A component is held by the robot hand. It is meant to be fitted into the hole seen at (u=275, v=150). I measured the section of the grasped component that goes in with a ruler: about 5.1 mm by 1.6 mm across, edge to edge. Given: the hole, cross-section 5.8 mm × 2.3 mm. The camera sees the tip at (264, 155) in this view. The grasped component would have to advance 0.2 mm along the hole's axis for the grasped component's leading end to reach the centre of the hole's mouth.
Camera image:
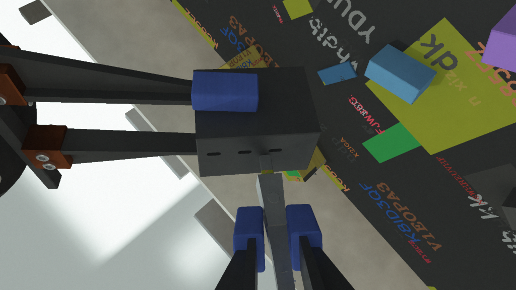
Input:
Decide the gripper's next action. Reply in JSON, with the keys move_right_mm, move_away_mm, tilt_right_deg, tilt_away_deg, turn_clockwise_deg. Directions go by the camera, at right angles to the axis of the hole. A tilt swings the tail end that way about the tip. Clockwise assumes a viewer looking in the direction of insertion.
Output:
{"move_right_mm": 4.7, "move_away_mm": -2.8, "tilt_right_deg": 0, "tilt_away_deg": 0, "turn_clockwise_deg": -1}
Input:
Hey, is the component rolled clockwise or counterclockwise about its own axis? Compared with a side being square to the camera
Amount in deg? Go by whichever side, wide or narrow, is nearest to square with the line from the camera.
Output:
Unclear from this view: probably between 38° clockwise and 1° clockwise. A closer look or another angle would help.
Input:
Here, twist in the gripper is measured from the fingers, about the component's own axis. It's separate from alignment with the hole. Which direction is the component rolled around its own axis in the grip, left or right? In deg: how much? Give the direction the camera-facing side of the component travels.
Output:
Unclear from this view: somewhere between 14° left and 23° right. A closer look or another angle would help.
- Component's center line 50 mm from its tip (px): (283, 276)
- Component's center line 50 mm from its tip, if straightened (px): (283, 276)
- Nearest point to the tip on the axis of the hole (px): (275, 150)
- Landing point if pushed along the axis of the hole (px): (264, 155)
